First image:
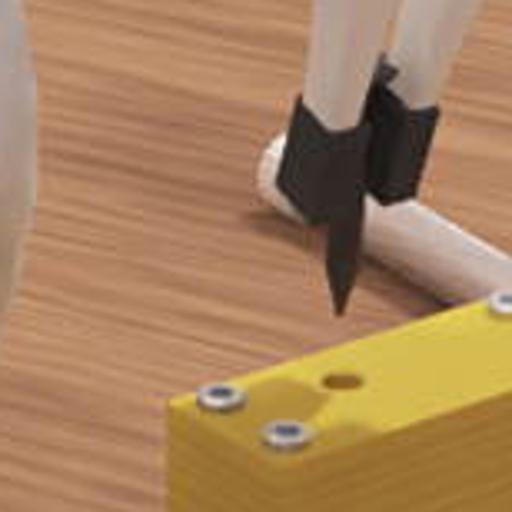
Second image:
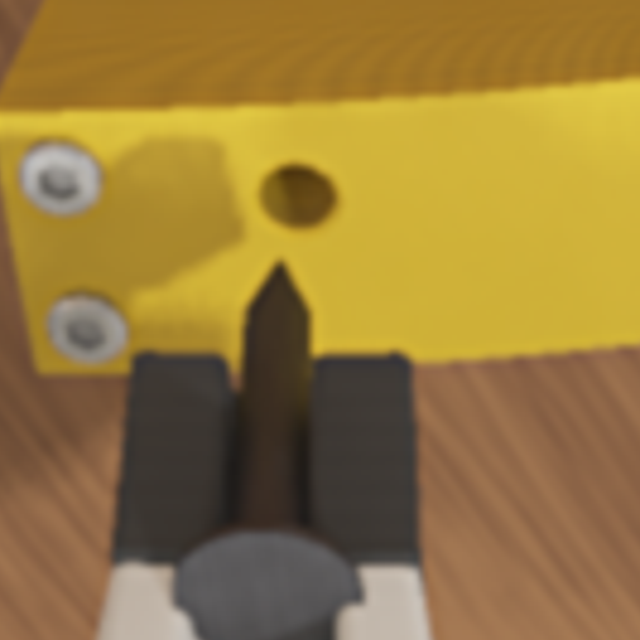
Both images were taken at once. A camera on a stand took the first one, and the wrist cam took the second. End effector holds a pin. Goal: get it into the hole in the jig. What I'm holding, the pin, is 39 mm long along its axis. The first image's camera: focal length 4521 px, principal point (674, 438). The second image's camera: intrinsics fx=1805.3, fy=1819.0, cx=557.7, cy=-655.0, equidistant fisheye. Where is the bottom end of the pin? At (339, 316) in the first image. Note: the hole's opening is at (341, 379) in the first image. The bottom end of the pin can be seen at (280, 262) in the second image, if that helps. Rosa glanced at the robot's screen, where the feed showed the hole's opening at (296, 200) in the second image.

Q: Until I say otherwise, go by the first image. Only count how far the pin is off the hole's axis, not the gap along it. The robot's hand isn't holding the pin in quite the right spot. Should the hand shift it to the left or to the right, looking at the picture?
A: It should shift it to the right.
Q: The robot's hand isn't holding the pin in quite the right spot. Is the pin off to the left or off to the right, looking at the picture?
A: It's off to the left.
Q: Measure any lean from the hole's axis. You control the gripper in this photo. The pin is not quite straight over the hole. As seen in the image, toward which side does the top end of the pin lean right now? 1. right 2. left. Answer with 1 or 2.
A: 1
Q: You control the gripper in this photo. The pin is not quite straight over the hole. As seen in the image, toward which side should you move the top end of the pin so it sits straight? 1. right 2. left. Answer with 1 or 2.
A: 2
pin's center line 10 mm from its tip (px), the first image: (343, 253)
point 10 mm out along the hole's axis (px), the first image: (343, 316)
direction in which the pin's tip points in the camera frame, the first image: [-0.10, 0.89, 0.45]
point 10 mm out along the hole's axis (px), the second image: (290, 260)
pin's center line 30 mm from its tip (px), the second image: (270, 505)
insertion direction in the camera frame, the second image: [-0.08, -0.03, 1.00]
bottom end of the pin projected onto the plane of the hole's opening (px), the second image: (287, 200)
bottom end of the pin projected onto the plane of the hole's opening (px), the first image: (337, 380)
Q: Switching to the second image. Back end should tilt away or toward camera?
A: toward
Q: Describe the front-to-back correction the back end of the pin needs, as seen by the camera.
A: Leaning toward the camera
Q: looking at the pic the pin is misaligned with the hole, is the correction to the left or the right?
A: to the right
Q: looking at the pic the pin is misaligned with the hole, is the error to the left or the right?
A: to the left
